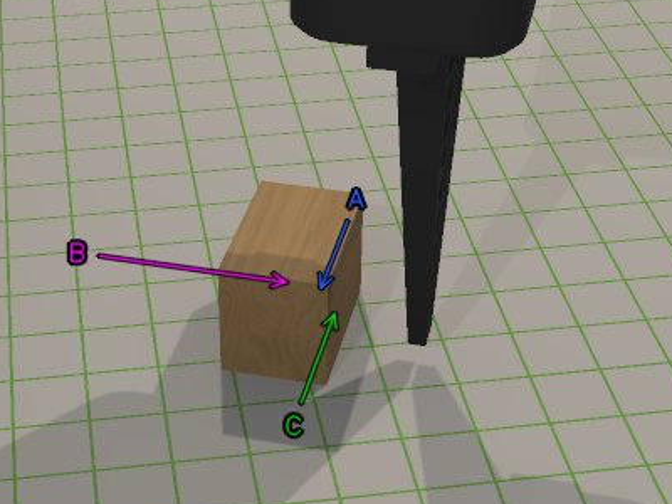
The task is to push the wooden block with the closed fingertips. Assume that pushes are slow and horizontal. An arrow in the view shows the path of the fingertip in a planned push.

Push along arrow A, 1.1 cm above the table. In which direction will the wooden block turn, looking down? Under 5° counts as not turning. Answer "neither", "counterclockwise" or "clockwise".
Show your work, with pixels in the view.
The push goes from (347, 220) to (321, 288).
In the view, it goes mostly down.
The center of mass is at (292, 280). Projected to the push's height, it's at (293, 294).
The push's line passes right of the center of mass.
Pushing down, right of the center of mass, turns it clockwise.
Answer: clockwise
